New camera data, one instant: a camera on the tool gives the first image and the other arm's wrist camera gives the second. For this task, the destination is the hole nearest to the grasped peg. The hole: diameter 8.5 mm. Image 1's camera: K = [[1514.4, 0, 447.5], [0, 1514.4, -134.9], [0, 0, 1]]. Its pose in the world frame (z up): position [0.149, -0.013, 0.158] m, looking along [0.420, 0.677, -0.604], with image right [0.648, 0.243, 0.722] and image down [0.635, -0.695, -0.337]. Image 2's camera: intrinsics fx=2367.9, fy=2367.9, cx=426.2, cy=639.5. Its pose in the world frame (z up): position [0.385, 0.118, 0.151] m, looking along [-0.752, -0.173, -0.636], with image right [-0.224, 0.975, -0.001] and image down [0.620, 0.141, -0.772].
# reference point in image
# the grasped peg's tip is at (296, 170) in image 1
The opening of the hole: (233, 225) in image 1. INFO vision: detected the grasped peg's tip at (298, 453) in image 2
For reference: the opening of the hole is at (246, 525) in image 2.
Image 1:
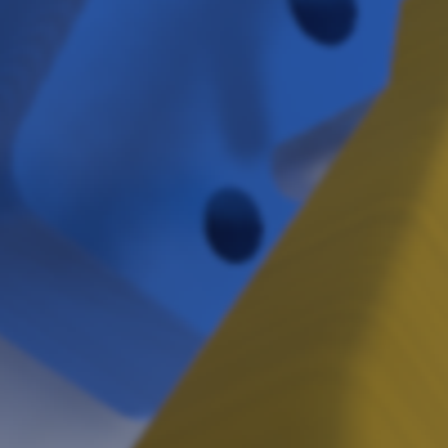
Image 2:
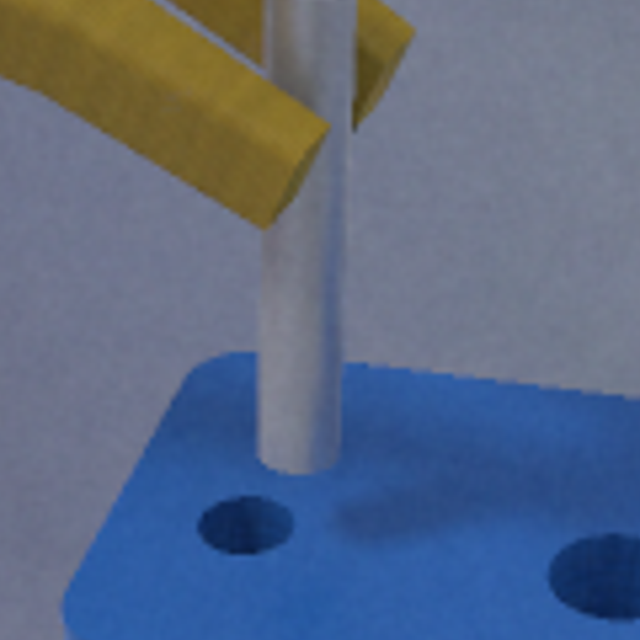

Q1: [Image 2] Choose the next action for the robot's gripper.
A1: Tilt the grasped peg's rear end 4° left and 5° closer to the camera, pivoting on its tip. Move the grasped peg 4.8 mm left and 1.3 mm farther from the camera. Then slide it straight in.
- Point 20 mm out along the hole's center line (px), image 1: (359, 187)
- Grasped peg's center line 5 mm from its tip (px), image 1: (324, 156)
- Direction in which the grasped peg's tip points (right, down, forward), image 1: [-0.66, 0.42, 0.62]
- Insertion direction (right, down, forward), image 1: [-0.72, 0.34, 0.60]
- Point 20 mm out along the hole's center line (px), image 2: (234, 327)
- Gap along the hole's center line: 8.2 mm
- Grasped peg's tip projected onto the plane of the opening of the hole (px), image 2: (301, 531)
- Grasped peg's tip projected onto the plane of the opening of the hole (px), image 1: (247, 186)
